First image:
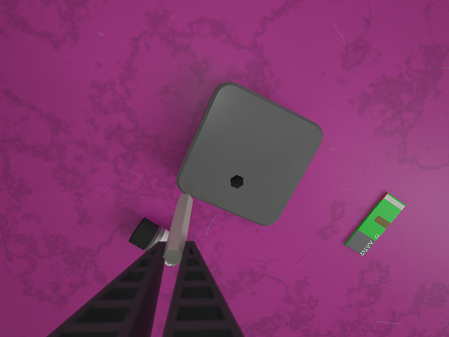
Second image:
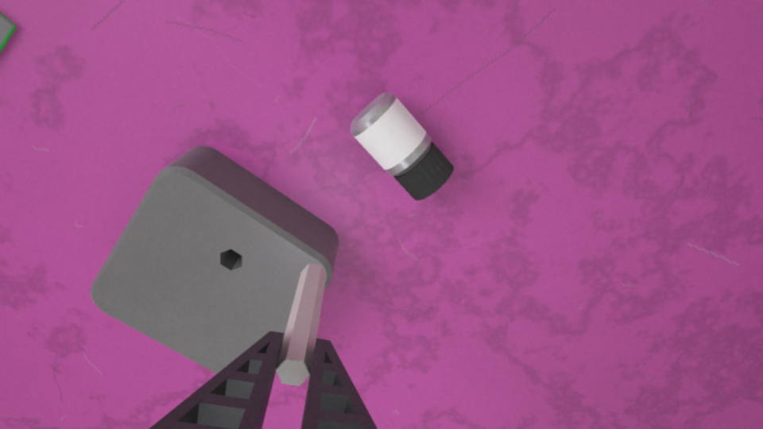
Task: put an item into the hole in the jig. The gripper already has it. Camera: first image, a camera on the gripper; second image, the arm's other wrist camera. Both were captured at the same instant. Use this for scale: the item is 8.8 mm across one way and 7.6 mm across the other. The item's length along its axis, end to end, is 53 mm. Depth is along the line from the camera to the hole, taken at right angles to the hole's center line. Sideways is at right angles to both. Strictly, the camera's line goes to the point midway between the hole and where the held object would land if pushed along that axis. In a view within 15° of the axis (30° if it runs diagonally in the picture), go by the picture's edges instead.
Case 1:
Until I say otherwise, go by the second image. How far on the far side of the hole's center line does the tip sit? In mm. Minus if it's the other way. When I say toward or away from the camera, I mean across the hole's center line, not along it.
-14.5

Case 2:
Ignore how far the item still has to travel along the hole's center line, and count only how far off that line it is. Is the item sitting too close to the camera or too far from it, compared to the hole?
Too close

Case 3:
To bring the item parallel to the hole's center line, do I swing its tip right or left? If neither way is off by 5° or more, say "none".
none

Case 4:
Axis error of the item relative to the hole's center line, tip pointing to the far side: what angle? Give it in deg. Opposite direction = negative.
4.8

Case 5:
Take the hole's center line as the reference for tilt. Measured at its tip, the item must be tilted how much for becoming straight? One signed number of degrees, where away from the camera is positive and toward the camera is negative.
-4.8°

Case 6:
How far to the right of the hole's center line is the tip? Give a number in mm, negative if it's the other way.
28.9

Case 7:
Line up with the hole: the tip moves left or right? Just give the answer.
left
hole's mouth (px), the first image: (236, 181)
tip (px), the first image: (185, 199)
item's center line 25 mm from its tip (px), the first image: (180, 221)
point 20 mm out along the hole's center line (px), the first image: (240, 192)
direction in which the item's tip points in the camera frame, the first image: [-0.03, -0.34, 0.94]
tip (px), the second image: (313, 273)
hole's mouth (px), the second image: (231, 259)
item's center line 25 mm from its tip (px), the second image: (305, 311)
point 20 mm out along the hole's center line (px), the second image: (213, 289)
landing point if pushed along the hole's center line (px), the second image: (317, 259)
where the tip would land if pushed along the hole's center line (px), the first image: (186, 193)
